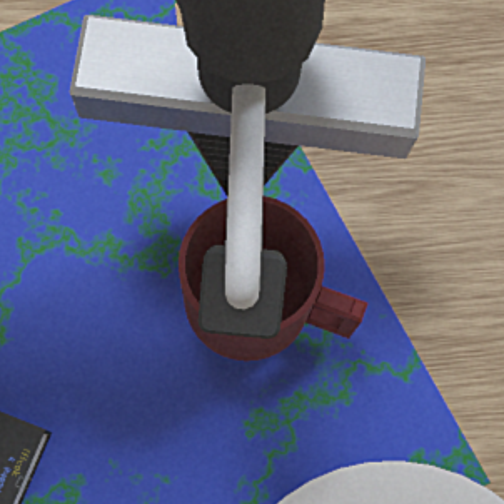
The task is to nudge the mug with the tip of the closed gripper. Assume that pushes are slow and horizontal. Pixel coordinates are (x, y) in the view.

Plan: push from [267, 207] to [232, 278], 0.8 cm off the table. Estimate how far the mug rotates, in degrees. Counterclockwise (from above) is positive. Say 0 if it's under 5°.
20

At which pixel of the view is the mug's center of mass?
[258, 289]

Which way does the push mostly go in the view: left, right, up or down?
down
